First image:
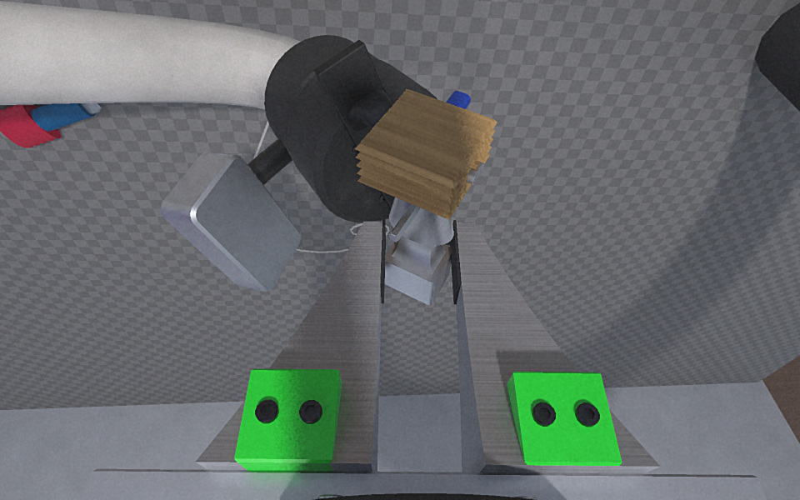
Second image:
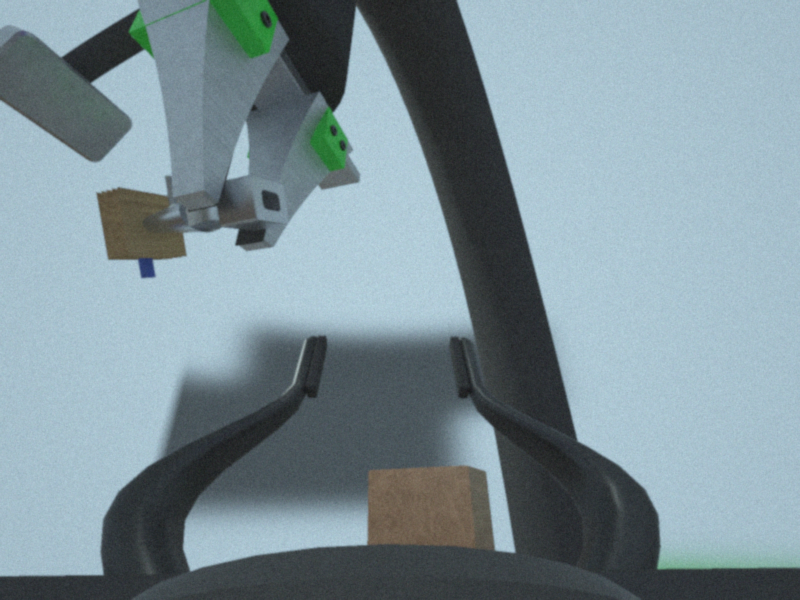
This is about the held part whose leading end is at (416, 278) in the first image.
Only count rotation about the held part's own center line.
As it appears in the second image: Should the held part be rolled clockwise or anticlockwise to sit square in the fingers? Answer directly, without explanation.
Clockwise
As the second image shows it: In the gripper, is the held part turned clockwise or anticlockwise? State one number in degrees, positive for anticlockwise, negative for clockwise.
+28
